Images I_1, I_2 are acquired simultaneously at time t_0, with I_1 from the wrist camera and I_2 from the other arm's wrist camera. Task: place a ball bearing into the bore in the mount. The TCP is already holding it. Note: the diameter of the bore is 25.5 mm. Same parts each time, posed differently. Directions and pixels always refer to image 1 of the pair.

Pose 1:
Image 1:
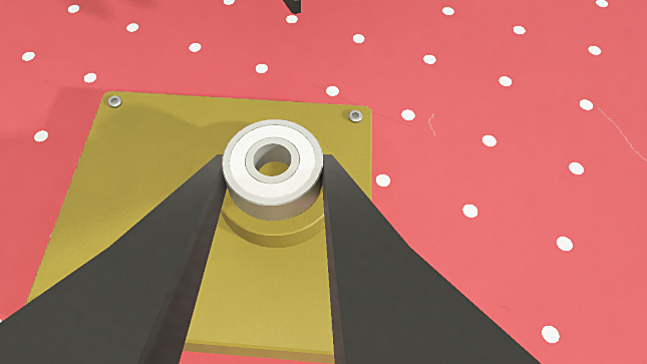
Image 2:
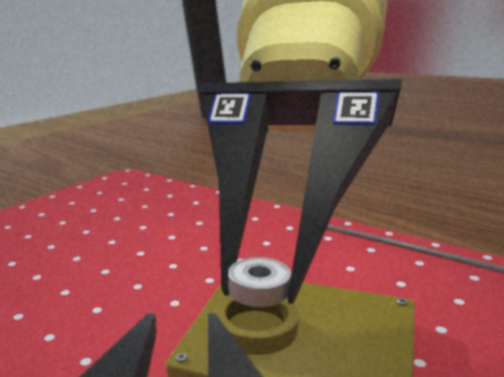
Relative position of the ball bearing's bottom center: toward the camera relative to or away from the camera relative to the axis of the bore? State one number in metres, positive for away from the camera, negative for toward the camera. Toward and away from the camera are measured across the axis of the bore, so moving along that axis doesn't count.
-0.005
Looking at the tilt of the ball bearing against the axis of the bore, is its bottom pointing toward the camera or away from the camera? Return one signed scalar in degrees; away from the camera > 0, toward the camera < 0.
0
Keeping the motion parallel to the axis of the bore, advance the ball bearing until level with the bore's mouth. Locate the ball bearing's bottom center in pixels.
x=276, y=191

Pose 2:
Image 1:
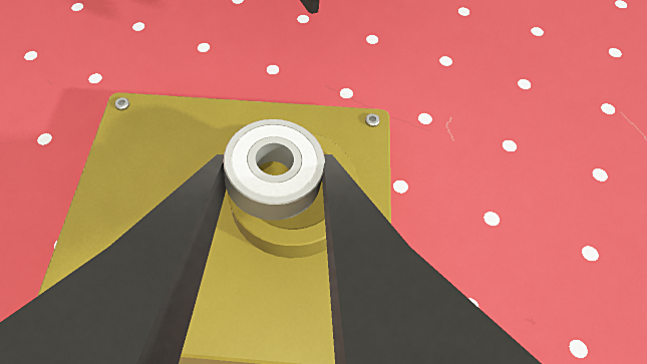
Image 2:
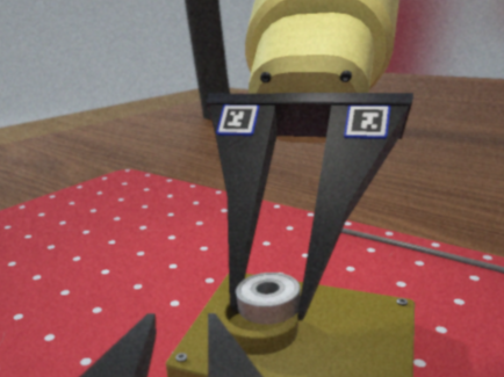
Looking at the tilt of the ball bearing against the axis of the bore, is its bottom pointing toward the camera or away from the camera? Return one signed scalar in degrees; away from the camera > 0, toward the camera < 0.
-1
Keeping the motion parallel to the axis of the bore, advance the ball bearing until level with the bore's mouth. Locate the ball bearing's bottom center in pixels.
x=273, y=183
